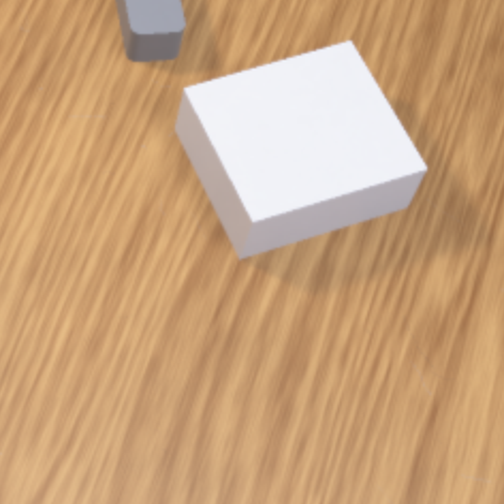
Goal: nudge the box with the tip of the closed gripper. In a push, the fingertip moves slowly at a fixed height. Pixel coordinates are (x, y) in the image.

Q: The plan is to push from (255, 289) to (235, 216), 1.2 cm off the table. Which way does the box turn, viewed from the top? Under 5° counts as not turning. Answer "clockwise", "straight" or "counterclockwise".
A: clockwise
